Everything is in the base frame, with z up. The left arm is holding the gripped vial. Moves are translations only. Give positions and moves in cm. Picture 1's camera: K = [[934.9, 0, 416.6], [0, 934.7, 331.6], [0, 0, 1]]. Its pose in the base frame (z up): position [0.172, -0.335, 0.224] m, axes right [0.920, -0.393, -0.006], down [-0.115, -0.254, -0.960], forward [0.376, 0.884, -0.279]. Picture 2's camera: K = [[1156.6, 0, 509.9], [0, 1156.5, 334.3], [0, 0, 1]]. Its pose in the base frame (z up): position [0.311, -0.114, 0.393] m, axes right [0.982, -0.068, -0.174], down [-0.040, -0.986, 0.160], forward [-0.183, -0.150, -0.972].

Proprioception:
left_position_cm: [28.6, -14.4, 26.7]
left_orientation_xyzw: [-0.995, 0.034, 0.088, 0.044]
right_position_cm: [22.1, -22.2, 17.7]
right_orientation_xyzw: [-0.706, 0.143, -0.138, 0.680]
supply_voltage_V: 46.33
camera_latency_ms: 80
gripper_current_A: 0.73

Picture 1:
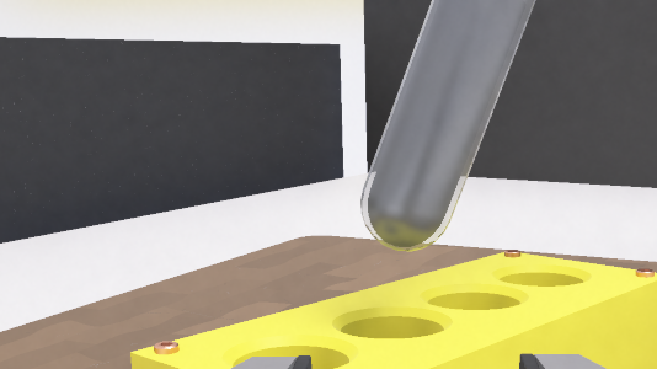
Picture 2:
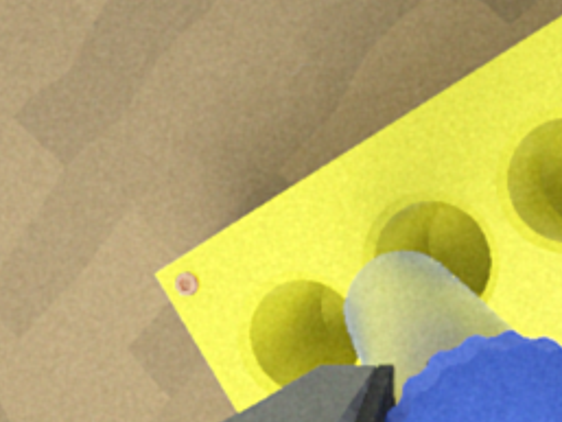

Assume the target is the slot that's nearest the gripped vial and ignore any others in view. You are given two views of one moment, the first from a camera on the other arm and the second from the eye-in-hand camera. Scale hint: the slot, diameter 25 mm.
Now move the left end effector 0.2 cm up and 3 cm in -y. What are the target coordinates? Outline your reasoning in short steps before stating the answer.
Now at [28.6, -14.4, 26.7]
Move by [0.0, -3.0, 0.2]
x: 28.6 + 0.0 = 28.6
y: -14.4 - 3.0 = -17.4
z: 26.7 + 0.2 = 26.9
Answer: [28.6, -17.4, 26.9]

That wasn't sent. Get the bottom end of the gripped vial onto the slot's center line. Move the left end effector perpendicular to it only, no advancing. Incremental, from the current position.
[0.2, 0.5, 0.0]
